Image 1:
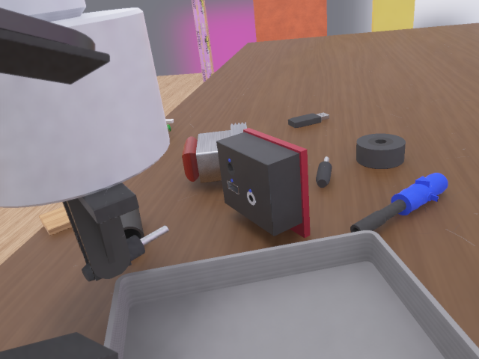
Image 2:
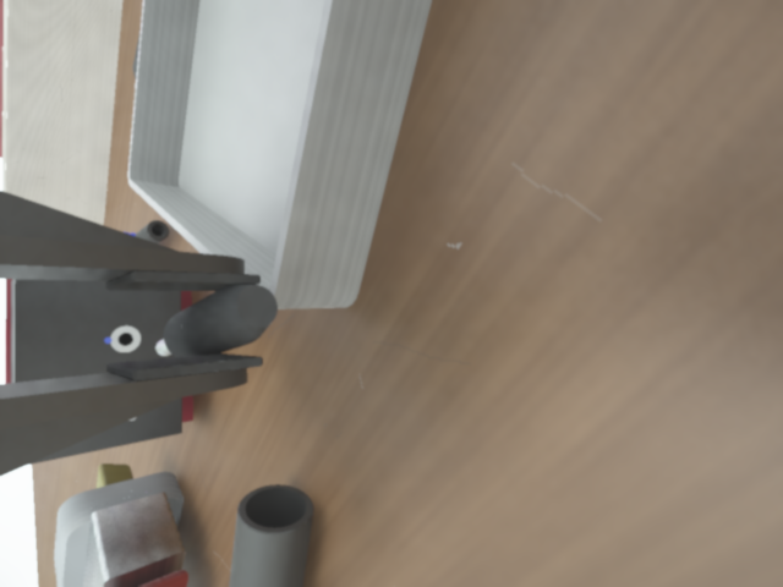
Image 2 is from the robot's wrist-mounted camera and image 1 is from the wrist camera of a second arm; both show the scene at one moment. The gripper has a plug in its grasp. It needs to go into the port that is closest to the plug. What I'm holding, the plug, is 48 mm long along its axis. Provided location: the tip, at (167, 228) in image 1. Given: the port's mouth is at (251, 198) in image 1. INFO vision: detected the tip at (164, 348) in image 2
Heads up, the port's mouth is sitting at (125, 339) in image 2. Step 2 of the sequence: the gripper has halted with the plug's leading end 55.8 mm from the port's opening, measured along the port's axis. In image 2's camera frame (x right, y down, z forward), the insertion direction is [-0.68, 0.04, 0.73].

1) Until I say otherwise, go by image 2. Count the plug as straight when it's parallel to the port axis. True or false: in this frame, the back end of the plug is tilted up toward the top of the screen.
True

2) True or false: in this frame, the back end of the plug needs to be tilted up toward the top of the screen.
False

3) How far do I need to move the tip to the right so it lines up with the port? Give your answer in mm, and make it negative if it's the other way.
2.8

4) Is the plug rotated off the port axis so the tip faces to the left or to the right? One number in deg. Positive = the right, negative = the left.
-1

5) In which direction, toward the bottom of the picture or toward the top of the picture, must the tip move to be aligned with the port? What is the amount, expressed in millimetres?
Up, 0.1 mm
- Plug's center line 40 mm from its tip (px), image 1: (100, 266)
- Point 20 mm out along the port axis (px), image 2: (140, 341)
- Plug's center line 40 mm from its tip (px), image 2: (236, 315)
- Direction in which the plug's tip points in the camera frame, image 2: [-0.69, 0.23, 0.69]
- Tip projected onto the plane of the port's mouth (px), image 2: (115, 339)
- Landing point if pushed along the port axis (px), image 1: (250, 194)

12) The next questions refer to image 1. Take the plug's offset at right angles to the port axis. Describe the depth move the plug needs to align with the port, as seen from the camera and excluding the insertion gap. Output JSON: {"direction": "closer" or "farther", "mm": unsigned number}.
{"direction": "farther", "mm": 1.5}

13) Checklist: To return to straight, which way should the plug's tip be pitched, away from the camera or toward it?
The tip should be pitched 8° toward the camera.
